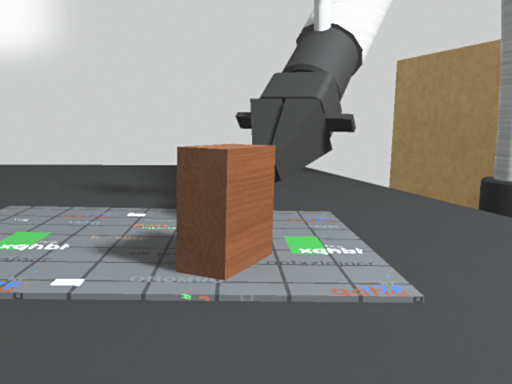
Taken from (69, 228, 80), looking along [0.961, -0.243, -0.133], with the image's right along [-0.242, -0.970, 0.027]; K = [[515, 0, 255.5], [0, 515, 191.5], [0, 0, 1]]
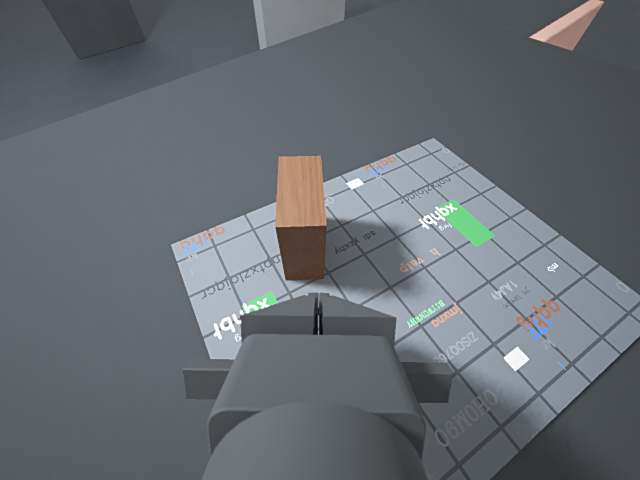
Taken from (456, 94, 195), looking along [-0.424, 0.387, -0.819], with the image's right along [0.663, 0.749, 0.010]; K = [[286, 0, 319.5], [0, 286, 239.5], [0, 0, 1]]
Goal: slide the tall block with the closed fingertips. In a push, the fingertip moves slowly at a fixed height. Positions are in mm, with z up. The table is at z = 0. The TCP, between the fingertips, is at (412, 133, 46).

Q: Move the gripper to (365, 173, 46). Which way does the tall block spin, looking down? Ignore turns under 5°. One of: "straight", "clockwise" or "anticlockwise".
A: anticlockwise

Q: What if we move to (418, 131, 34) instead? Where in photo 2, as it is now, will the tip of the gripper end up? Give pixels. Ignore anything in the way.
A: (322, 326)

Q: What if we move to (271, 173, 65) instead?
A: (234, 131)

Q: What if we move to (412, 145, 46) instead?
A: (333, 296)

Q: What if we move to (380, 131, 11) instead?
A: (285, 296)
